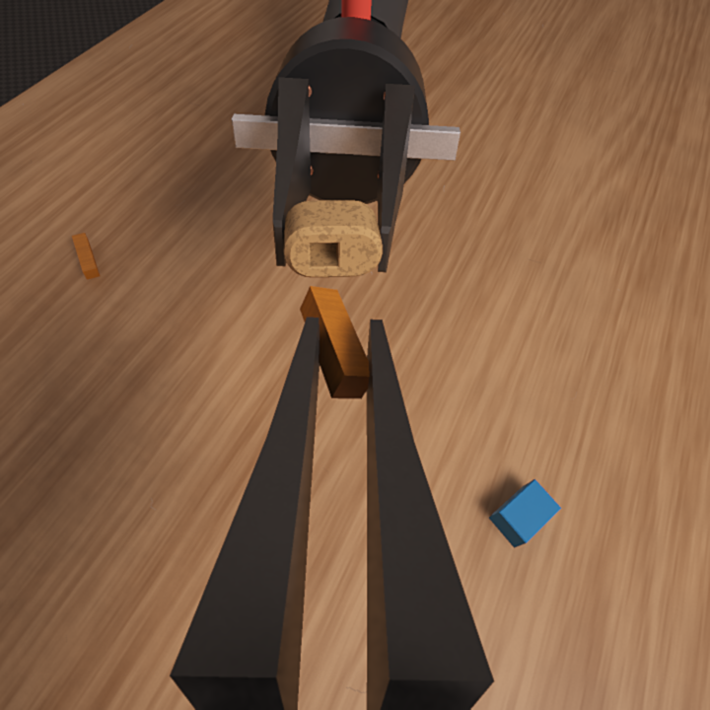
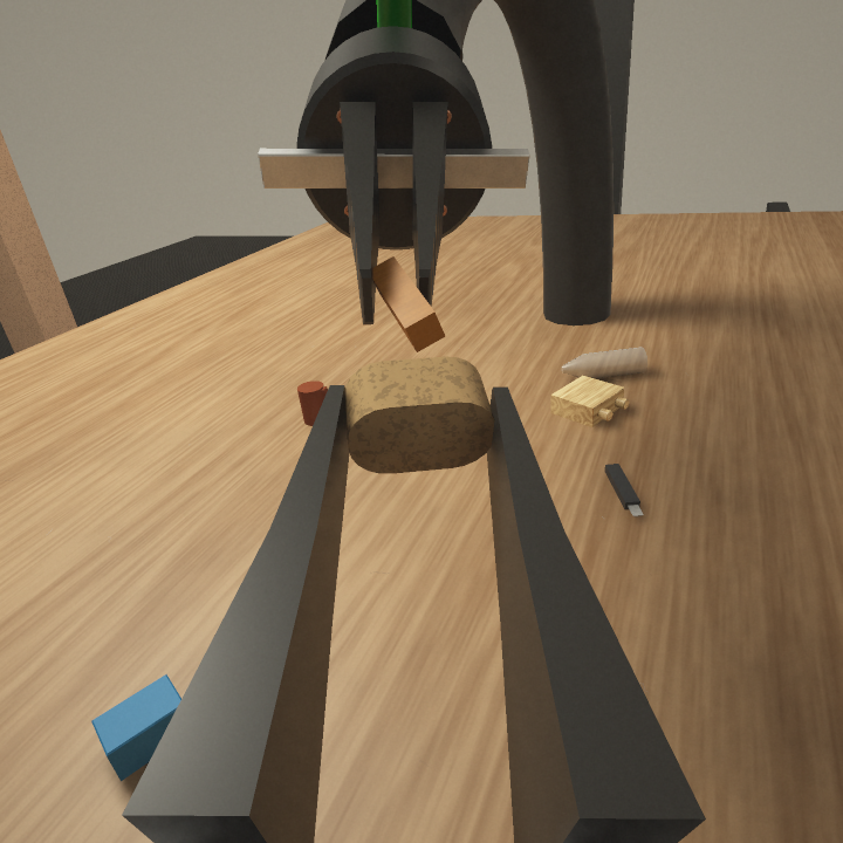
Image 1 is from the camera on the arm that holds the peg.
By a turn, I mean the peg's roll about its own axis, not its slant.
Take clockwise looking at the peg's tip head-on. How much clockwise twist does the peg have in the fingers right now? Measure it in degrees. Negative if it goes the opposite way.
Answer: -22
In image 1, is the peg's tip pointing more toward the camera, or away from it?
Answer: Away
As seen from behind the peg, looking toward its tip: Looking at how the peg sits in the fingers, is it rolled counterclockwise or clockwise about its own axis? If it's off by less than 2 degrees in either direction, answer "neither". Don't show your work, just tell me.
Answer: Clockwise
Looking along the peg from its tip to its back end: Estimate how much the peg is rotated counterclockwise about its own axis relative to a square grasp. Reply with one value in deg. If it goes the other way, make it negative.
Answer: 22
